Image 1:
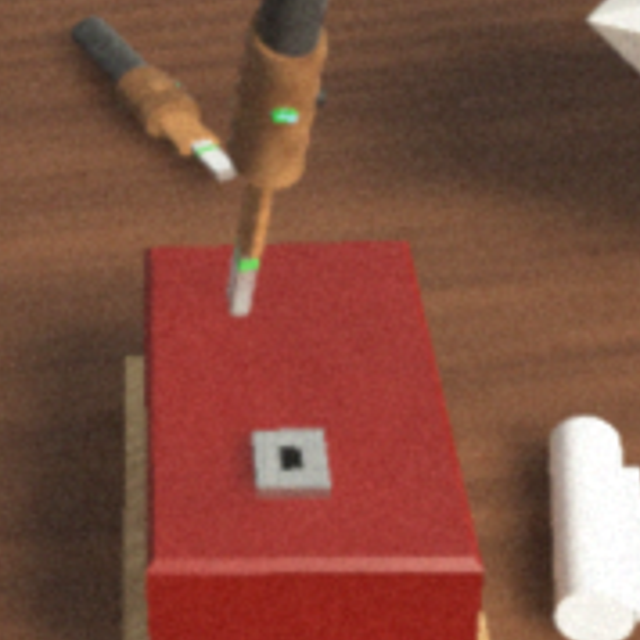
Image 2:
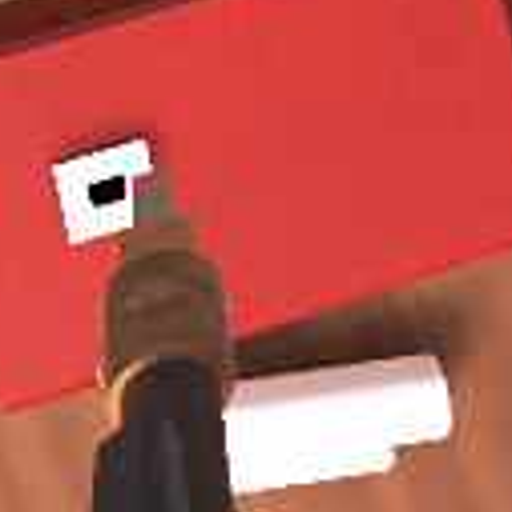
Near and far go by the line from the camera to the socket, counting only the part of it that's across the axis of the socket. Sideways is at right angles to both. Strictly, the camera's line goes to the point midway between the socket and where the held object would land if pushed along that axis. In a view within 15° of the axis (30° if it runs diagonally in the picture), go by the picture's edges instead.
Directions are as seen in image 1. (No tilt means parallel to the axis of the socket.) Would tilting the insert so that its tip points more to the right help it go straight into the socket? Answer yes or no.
yes

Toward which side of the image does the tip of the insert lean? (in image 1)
Left

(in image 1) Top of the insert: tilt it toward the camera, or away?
Away

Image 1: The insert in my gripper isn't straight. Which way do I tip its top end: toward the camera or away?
Away from the camera.

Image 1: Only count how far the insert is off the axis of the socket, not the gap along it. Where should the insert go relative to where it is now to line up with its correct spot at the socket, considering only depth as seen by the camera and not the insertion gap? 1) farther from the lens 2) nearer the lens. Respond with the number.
2

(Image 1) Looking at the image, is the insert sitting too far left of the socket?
Yes

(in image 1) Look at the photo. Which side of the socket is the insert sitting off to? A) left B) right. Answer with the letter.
A
